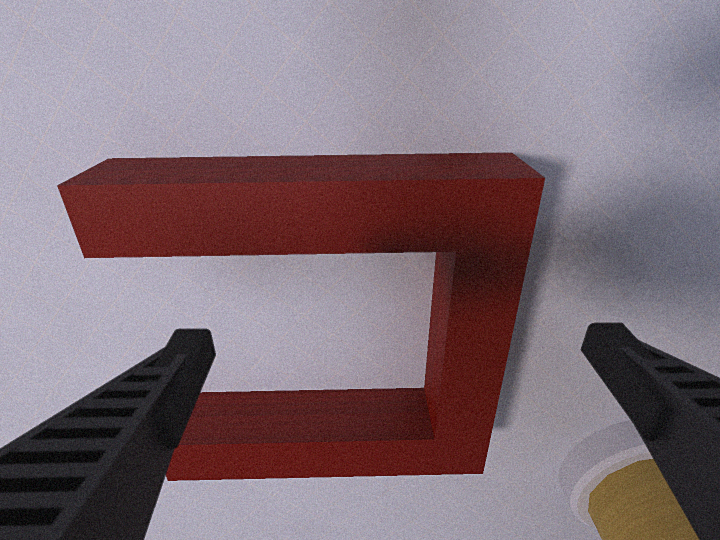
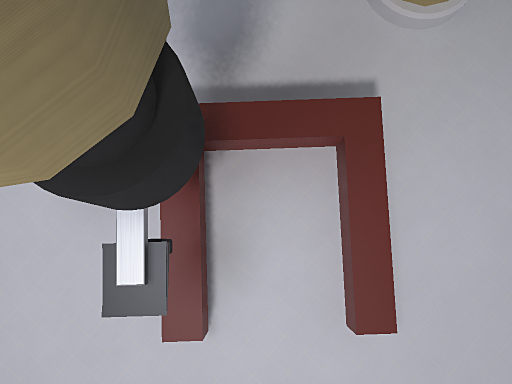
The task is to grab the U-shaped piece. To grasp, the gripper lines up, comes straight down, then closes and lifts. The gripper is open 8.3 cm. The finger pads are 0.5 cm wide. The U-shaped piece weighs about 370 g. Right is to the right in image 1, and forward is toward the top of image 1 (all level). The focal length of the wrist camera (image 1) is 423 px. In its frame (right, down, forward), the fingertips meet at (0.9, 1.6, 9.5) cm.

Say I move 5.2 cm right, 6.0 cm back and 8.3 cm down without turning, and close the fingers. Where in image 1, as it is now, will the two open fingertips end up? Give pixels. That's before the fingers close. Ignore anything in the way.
(398, 328) and (575, 325)

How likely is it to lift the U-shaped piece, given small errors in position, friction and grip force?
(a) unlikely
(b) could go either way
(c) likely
c
